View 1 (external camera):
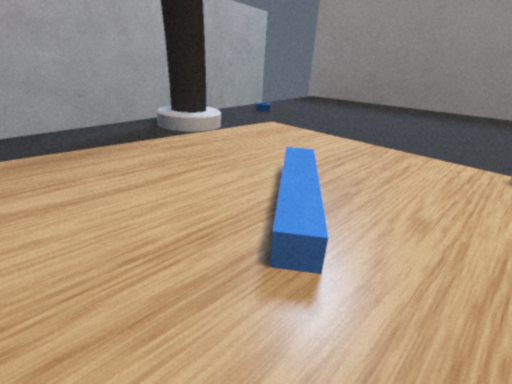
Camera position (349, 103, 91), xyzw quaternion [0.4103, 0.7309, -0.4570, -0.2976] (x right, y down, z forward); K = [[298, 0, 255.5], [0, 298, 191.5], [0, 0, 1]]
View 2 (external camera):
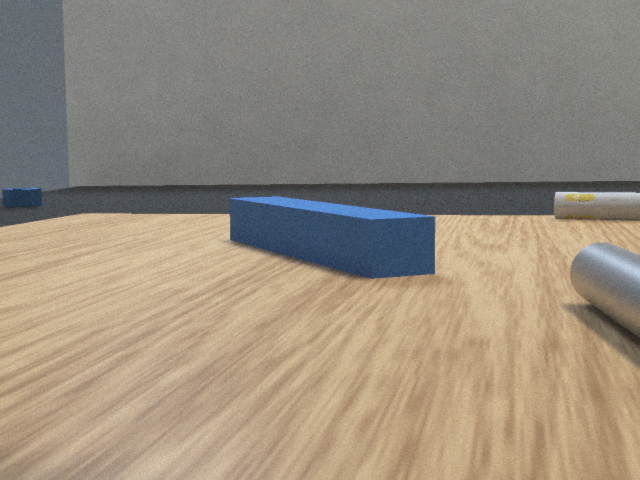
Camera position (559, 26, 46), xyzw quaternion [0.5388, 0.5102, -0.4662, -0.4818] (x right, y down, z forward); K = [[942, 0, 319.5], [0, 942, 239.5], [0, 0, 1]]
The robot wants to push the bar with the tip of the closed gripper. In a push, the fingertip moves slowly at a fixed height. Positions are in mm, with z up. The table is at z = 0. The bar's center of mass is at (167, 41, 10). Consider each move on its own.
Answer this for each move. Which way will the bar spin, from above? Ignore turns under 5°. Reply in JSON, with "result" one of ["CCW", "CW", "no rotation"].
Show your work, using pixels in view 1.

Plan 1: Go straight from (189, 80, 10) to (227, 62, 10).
Center of mass: (298, 190)
Path: (346, 218) to (293, 239)
Looking along the push, its line passes 44 mm left of the center of mass.
Pushing on the left turns it clockwise.
Answer: {"result": "CW"}

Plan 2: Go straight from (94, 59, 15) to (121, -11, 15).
Center of mass: (298, 190)
Path: (350, 163) to (263, 154)
Looking along the push, its line passes 62 mm right of the center of mass.
Pushing on the right turns it counterclockwise.
Answer: {"result": "CCW"}

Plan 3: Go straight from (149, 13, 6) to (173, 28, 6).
Center of mass: (298, 190)
Path: (273, 178) to (276, 194)
Looking along the push, its line passes 15 mm right of the center of mass.
The fingertip meets that side 80° from head-on, so it slides along it, and the force ends up near the center of mass.
Answer: {"result": "no rotation"}
